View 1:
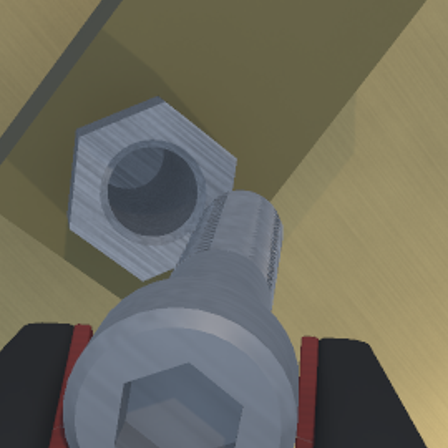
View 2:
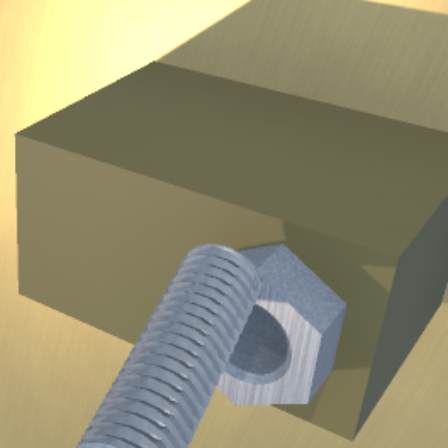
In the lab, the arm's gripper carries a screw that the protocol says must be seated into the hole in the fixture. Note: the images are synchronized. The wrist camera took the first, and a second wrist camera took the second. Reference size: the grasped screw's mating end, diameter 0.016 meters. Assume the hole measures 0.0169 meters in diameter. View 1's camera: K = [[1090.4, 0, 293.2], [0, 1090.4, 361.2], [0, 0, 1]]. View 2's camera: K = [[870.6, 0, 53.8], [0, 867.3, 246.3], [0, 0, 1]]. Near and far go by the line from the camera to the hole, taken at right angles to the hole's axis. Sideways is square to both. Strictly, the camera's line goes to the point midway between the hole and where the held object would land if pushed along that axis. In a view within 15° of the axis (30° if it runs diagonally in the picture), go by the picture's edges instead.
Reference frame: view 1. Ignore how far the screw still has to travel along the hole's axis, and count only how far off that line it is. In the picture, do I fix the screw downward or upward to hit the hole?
Fix it upward in the picture.
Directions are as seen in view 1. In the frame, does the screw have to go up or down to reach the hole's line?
It has to go up in the frame.
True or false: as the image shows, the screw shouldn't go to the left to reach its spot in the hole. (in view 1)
False
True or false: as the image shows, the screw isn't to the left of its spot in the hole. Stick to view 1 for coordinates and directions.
True
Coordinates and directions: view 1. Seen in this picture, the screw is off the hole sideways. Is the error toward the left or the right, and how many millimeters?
Toward the right, 15.7 mm
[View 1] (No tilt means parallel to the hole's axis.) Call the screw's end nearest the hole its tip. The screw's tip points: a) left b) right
b
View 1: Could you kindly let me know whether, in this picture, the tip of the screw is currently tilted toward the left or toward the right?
The tip is tilted toward the right.
